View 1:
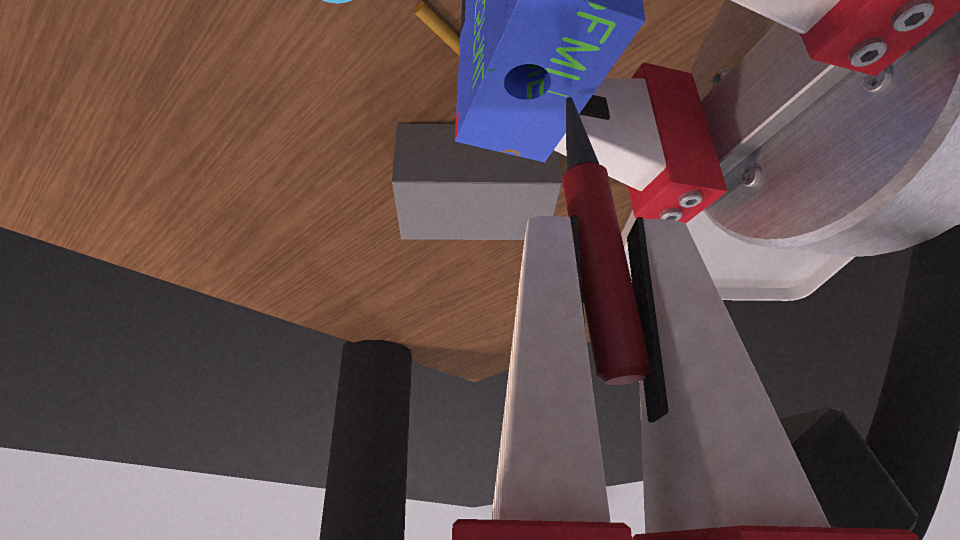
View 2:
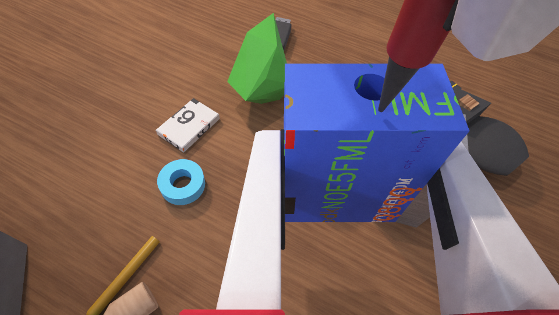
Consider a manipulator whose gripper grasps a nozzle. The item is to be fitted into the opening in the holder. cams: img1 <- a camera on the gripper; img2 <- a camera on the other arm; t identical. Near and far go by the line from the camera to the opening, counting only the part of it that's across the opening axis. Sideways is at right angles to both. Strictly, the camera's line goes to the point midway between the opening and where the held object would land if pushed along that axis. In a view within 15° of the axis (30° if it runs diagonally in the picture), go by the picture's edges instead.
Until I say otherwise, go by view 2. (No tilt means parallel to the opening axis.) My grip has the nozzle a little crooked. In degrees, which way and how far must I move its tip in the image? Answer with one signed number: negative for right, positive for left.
-3°
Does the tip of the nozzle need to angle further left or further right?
Further right
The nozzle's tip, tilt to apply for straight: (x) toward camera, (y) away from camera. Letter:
x
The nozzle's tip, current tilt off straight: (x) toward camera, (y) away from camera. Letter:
y
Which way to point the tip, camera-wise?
Toward the camera.
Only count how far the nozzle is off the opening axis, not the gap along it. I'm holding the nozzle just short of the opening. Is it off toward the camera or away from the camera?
It's off toward the camera.
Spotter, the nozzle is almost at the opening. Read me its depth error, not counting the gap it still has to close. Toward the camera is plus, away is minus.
+8 mm
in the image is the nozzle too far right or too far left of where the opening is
too far right
